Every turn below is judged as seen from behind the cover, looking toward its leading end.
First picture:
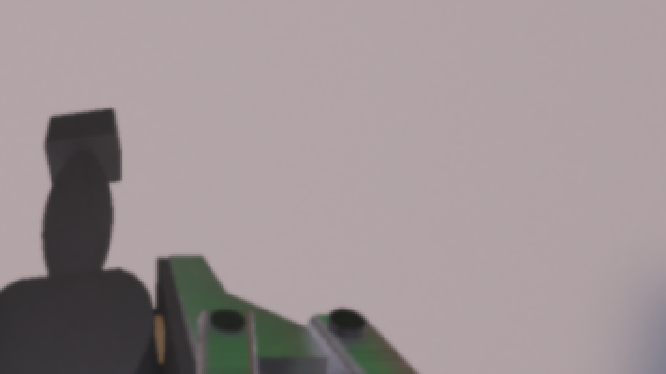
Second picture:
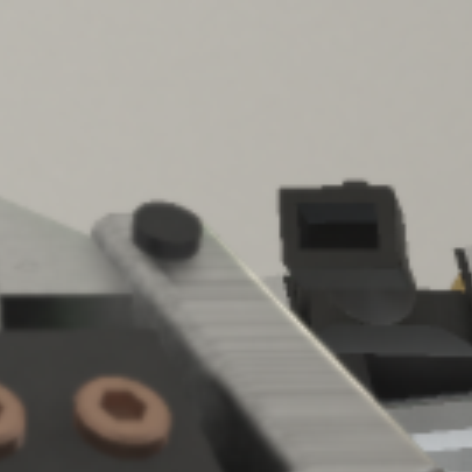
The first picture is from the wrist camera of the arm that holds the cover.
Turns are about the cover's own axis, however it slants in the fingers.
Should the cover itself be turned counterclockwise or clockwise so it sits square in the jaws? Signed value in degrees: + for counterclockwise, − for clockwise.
-9
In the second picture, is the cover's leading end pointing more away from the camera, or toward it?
Toward
